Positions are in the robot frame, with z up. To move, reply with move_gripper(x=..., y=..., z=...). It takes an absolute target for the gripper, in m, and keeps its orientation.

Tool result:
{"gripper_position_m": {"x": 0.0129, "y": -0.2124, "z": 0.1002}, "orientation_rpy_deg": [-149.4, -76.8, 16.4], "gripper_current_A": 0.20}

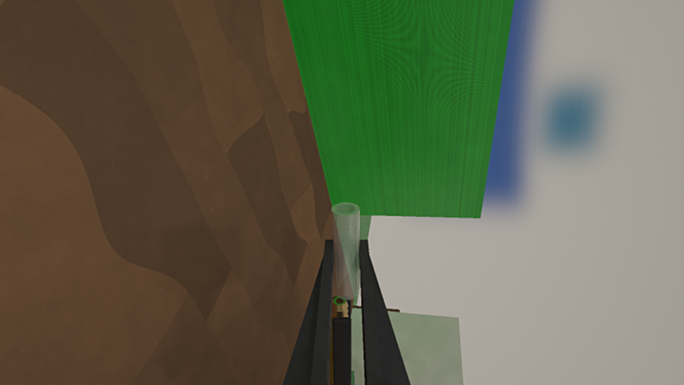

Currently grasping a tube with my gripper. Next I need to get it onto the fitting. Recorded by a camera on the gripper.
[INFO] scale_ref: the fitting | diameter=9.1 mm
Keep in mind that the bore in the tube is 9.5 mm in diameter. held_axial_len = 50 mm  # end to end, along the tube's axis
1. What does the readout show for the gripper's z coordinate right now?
0.1002 m

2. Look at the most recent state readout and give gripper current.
0.20 A

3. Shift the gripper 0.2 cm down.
move_gripper(x=0.0129, y=-0.2124, z=0.0982)
